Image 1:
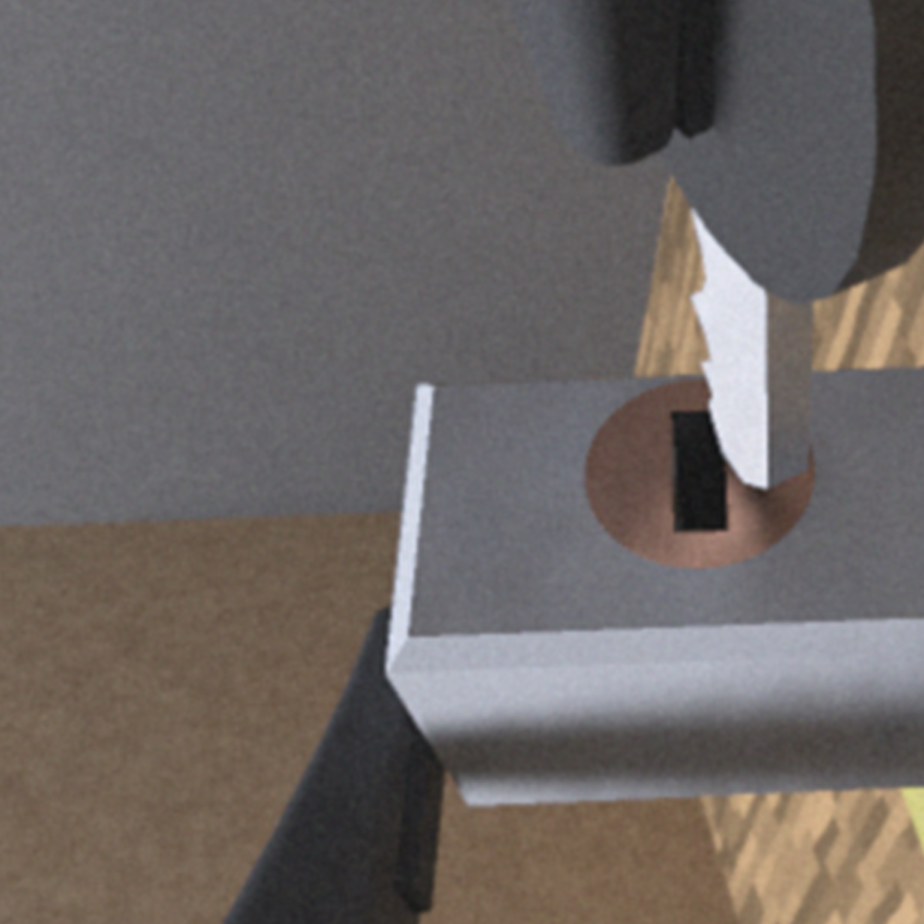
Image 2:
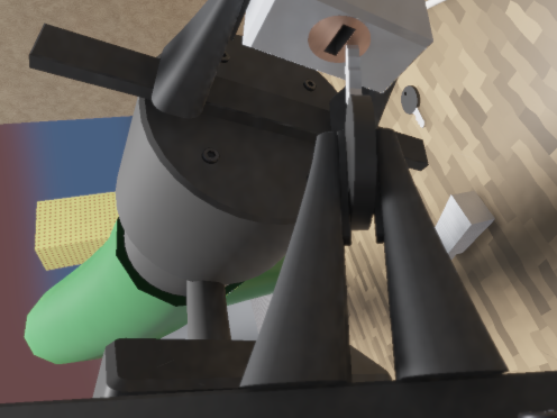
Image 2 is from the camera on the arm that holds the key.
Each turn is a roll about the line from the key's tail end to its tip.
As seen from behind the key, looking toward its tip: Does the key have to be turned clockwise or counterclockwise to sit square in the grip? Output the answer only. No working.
Counterclockwise
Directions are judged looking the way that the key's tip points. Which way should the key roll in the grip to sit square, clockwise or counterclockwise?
Counterclockwise
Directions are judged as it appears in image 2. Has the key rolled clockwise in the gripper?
Yes
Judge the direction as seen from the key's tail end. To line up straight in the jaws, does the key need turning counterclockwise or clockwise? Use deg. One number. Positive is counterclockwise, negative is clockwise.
+7
